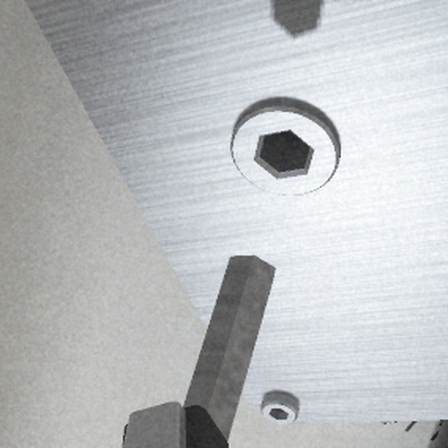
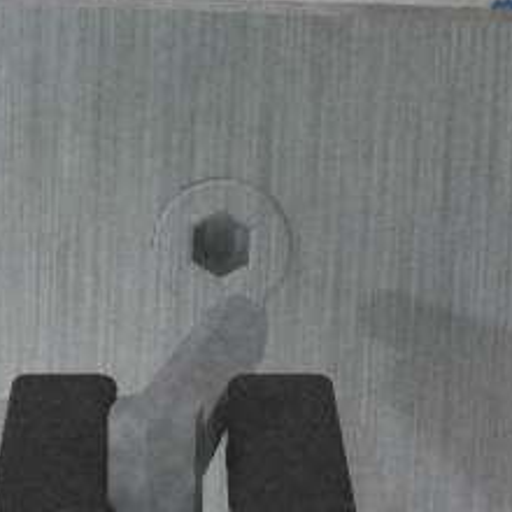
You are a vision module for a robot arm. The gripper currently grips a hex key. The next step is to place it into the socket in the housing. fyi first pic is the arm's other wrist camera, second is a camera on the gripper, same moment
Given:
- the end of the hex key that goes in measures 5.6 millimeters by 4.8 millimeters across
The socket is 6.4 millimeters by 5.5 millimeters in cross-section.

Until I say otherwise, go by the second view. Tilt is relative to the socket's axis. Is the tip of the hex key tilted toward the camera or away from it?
away
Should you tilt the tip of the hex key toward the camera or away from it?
toward
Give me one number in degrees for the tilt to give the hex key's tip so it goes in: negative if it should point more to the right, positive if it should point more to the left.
+10°
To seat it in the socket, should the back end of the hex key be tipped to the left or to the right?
right
